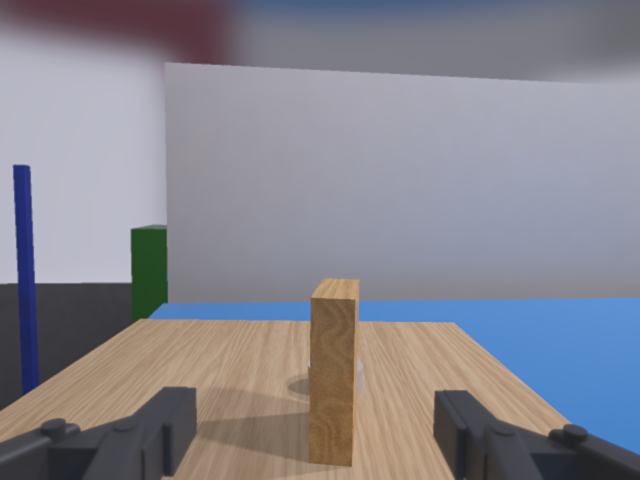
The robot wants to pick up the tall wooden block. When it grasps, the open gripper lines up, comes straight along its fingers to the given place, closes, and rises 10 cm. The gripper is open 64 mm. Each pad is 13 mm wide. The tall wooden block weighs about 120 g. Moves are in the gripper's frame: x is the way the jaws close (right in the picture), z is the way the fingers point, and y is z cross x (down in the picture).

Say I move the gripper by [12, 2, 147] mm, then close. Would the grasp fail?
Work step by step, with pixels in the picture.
Open fingertips: [284, 300] and [389, 301]
Their height above the table: 102 mm
Way in: clear.
The fingers overlap it by 6 mm from their tips.
Width at the pads: 26 mm
Once gripped, the pads press on it head-on.
Weight: about 120 g
Center of mass: [336, 362]
The pads can hold that.
Answer: No

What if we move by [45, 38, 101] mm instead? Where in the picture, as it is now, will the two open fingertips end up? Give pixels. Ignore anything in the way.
[341, 389] and [466, 390]

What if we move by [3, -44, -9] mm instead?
[196, 253] and [461, 257]
